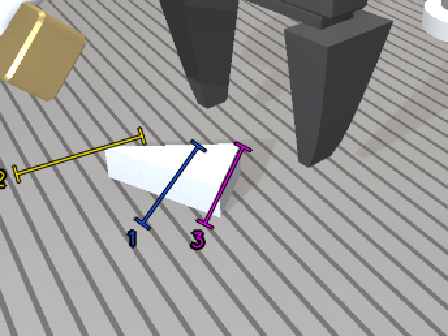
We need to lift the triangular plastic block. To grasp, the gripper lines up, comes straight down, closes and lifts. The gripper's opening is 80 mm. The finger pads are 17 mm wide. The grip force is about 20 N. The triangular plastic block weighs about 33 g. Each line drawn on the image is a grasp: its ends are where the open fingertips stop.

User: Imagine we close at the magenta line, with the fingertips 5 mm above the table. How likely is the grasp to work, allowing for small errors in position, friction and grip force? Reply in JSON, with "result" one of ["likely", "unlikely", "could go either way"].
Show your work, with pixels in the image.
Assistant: Open fingertips: (204, 223) and (243, 146)
Way in: clear.
The fingers overlap it by 16 mm from their tips.
Width at the pads: 44 mm
Once gripped, the pads press on it head-on.
Weight: about 33 g
Center of mass: (188, 173), 22 mm horizontally from the middle of where it's gripped
The pads can hold that.
Answer: {"result": "likely"}
